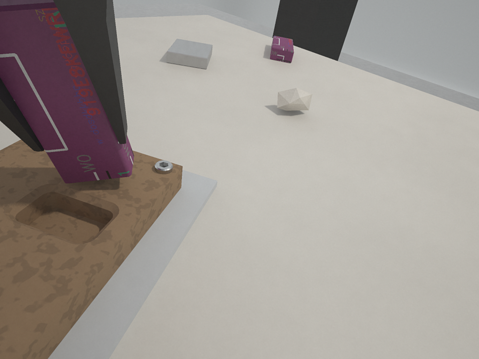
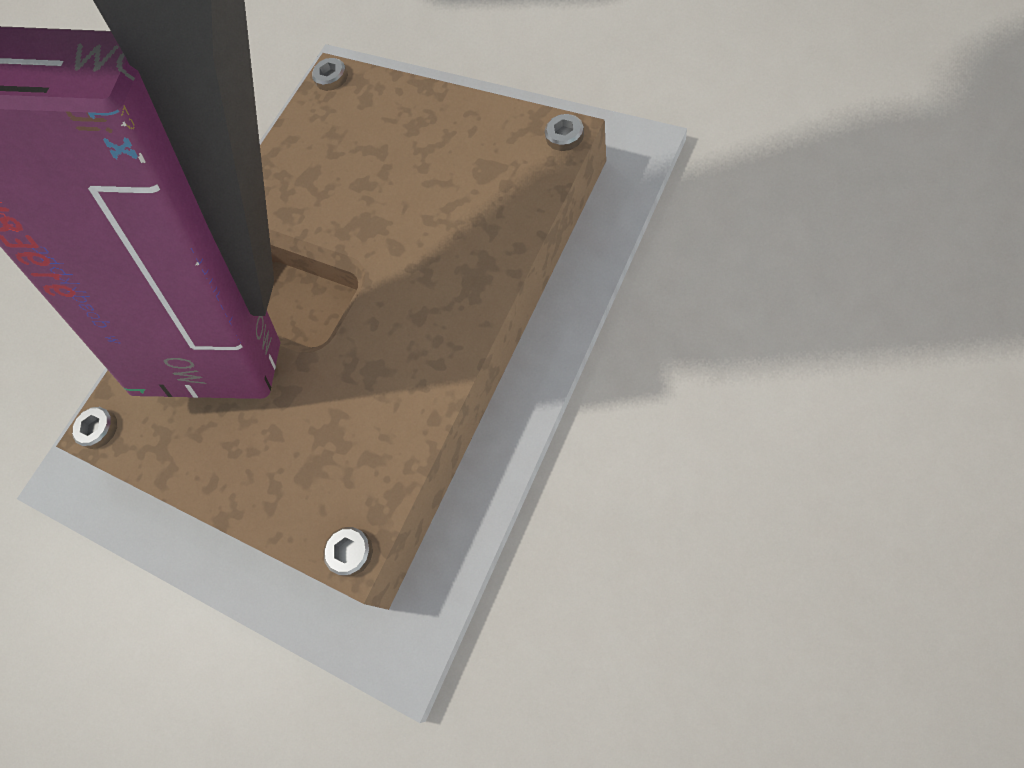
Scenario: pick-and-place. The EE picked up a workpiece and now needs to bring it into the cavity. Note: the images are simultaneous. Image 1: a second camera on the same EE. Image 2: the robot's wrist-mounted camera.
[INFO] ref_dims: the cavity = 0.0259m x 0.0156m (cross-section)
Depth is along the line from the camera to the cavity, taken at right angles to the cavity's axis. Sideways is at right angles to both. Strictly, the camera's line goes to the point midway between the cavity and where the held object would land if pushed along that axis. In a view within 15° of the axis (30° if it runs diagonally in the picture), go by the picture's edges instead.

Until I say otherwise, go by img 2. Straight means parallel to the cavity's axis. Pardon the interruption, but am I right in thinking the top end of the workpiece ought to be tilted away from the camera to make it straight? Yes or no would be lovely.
Yes
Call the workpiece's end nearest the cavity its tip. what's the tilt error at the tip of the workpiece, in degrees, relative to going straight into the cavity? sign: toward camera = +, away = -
-3.3°
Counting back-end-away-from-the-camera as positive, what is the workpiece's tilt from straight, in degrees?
-3.3 degrees
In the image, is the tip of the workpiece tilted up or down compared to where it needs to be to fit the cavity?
down
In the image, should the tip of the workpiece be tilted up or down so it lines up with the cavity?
up
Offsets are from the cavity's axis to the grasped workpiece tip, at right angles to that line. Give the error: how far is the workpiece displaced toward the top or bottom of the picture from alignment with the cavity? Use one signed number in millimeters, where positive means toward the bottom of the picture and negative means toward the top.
+18 mm
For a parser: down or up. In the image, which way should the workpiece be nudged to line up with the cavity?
up
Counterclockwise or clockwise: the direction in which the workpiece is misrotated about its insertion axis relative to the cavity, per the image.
counterclockwise
